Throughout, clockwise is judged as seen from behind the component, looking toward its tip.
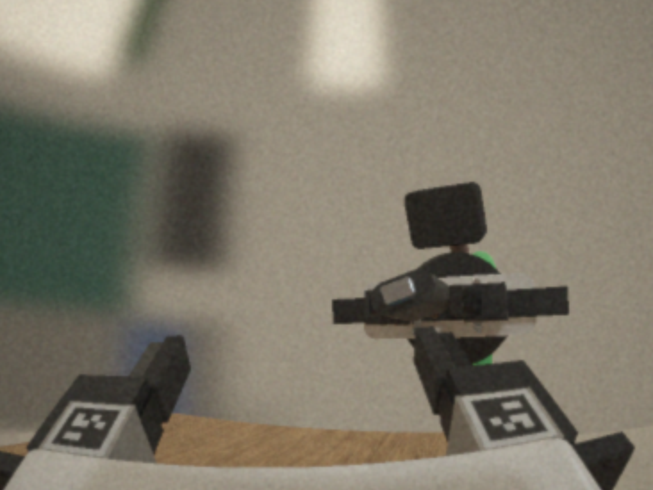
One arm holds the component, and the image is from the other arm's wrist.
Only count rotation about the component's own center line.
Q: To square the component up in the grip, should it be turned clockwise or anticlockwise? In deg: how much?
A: 17.4 deg anticlockwise
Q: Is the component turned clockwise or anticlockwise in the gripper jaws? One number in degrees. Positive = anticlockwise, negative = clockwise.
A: -17.4
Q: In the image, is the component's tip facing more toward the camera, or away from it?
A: Toward
